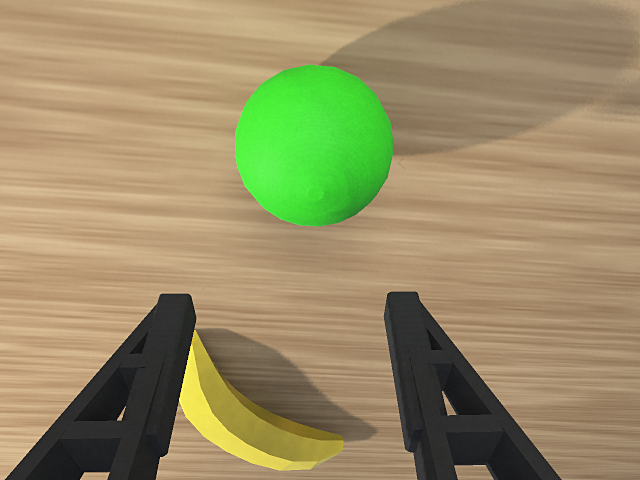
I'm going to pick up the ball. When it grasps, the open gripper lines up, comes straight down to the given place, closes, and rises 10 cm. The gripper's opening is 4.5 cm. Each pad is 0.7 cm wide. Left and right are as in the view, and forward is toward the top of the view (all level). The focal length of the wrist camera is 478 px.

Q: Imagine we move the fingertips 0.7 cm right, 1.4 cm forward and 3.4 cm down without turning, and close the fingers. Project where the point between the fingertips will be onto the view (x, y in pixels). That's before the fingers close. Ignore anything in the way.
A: (315, 173)

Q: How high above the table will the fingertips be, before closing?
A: 2.5 cm

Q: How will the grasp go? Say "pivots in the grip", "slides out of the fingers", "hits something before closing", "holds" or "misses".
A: holds
